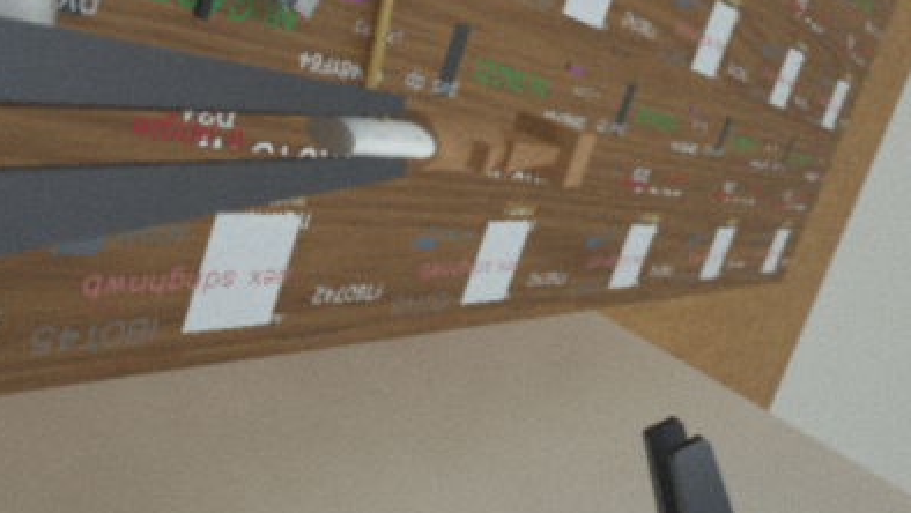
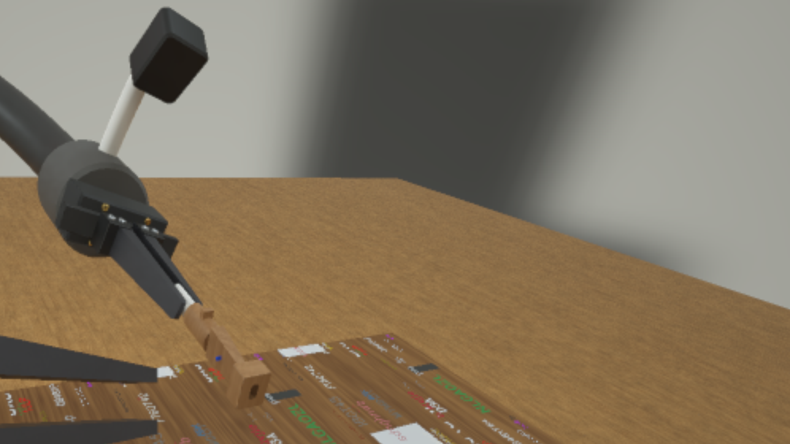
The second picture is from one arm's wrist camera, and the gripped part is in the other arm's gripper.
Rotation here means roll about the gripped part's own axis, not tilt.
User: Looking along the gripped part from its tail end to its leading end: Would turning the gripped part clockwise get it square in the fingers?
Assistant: No
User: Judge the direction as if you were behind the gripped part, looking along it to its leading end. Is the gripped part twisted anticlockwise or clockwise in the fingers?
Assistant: Clockwise
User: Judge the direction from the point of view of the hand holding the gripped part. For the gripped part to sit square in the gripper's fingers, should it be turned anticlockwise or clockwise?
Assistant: Anticlockwise
